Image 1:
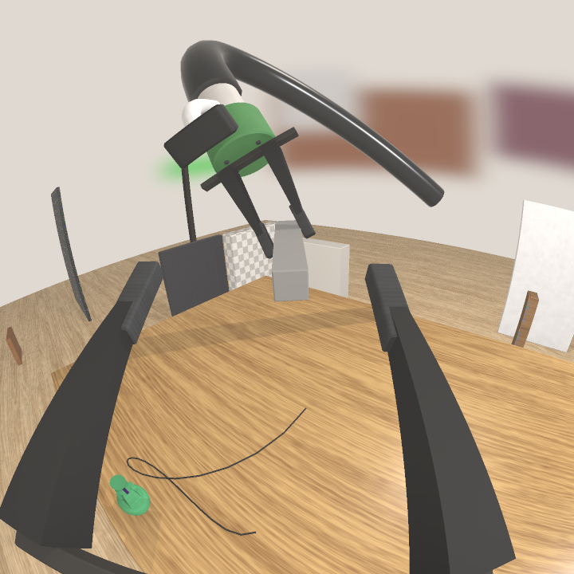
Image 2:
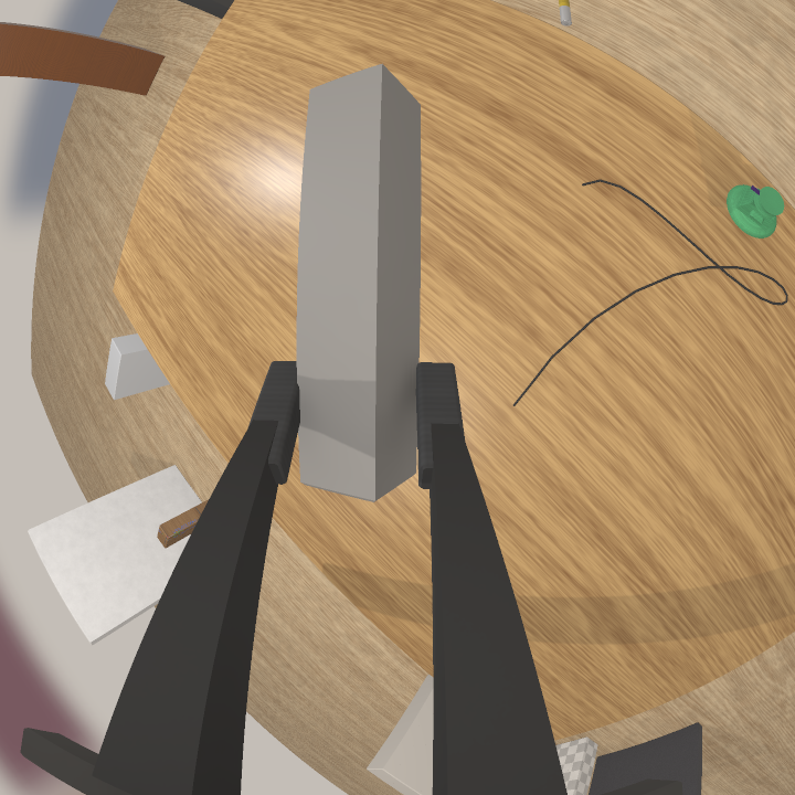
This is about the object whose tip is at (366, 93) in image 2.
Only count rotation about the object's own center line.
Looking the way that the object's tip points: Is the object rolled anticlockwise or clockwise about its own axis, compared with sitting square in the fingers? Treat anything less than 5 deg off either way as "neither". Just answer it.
anticlockwise
